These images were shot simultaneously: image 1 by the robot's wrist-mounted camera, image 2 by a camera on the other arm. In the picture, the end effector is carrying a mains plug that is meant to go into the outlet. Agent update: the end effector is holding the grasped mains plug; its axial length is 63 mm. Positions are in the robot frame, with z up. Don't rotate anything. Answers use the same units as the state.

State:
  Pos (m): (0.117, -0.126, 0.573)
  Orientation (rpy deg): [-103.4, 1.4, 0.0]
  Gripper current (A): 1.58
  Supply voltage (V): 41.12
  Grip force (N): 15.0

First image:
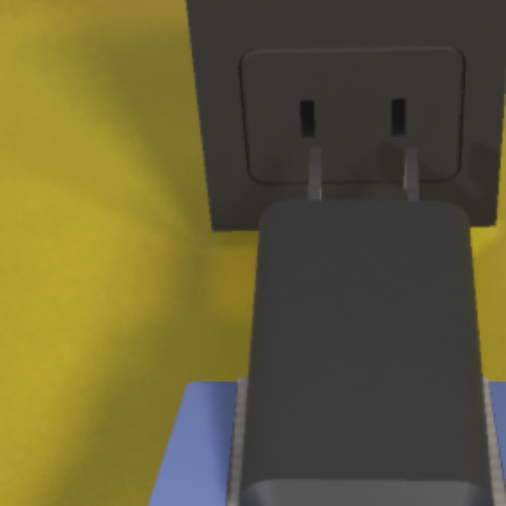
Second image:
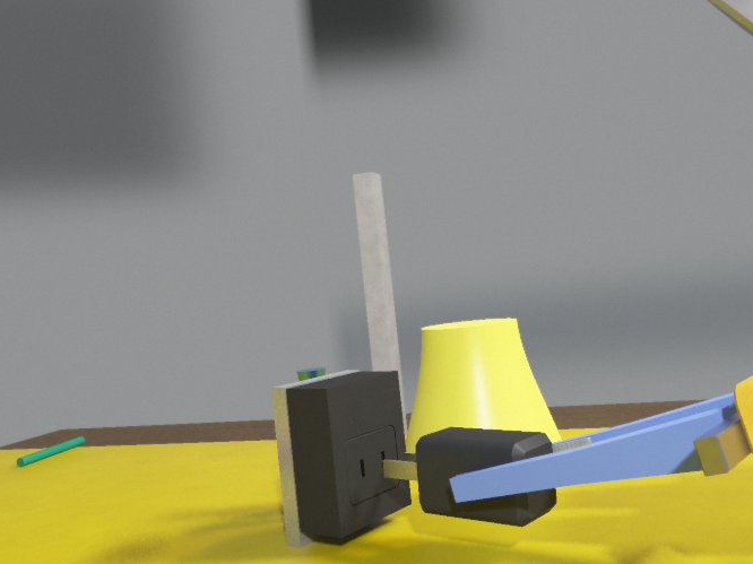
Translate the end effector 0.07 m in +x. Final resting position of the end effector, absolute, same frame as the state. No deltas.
(0.187, -0.126, 0.573)
